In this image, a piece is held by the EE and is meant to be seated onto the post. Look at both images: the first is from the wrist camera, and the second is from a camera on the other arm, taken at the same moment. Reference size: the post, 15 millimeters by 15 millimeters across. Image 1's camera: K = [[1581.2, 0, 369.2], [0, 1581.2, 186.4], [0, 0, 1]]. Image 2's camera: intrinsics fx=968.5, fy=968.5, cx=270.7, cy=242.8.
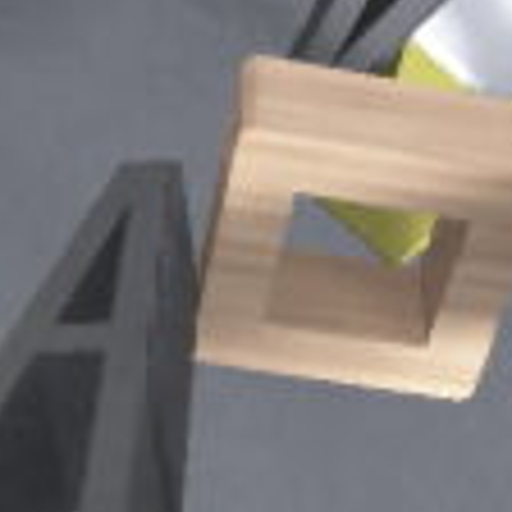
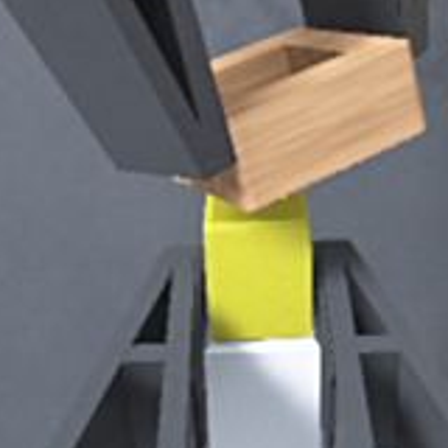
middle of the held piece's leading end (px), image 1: x=360, y=194
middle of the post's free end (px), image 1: x=391, y=191
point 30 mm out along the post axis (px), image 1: x=351, y=349
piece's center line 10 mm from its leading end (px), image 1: x=362, y=256
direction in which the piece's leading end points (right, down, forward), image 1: [-0.03, -0.61, 0.79]
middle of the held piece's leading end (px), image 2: x=286, y=151
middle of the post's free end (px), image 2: x=256, y=204
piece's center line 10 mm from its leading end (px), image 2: x=269, y=86
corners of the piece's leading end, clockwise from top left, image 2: x=155, y=172, x=314, y=103, x=430, y=129, x=249, y=214
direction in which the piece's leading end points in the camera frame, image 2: [0.25, 0.88, 0.40]
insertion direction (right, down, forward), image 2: [0.03, 0.91, 0.41]
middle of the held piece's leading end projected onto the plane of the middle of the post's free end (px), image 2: x=287, y=207
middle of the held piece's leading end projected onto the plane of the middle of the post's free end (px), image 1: x=371, y=155
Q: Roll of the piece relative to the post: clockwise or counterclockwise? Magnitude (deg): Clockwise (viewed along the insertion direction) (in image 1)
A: counterclockwise, 29.3°
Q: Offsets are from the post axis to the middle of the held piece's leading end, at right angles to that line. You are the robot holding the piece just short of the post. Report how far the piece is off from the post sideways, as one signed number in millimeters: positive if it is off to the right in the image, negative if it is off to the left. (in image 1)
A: -3.2 mm
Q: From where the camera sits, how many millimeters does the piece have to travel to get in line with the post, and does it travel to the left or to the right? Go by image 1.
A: 3.2 mm, to the right
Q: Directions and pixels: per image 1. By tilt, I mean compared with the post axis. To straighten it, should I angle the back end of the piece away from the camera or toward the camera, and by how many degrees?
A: Toward the camera, 6.0 degrees
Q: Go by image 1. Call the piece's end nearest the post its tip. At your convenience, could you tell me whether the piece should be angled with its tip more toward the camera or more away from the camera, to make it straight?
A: Away
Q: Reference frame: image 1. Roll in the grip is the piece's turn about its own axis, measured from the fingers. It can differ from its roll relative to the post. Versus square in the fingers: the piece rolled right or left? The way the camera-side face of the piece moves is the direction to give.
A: right
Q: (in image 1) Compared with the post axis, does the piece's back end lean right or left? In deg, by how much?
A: right, 11.1°
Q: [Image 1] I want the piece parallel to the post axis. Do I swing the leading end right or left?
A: right
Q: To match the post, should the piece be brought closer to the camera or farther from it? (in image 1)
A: Farther
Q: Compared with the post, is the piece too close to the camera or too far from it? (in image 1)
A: Too close
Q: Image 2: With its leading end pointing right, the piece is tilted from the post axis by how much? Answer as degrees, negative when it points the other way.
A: 12.6
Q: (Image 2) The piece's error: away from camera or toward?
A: Toward the camera.
